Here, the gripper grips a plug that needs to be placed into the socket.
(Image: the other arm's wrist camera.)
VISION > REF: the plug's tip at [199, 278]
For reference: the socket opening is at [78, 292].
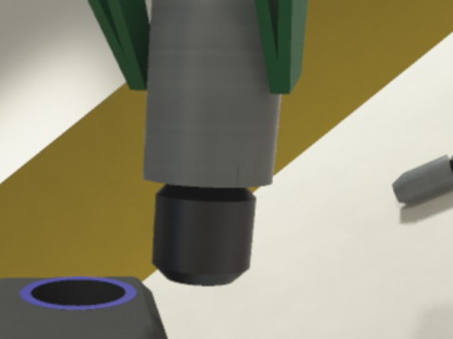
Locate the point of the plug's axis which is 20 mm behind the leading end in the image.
[210, 135]
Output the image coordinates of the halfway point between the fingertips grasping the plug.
[211, 82]
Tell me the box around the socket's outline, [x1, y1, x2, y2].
[30, 279, 125, 306]
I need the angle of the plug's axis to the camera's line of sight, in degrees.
78
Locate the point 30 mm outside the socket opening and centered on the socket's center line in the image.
[76, 81]
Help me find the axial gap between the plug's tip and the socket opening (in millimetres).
3.0
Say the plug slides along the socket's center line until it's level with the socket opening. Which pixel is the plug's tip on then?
[198, 298]
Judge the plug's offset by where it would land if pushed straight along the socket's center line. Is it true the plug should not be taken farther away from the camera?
No
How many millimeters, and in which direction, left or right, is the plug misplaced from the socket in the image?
17.8 mm, right
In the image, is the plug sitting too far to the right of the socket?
Yes
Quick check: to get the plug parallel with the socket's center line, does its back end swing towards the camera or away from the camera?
towards
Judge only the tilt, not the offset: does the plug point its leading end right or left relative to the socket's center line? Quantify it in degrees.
2 deg left
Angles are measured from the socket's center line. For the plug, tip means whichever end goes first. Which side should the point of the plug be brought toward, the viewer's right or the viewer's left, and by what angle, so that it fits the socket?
The viewer's right, 2°
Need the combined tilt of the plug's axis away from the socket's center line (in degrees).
4
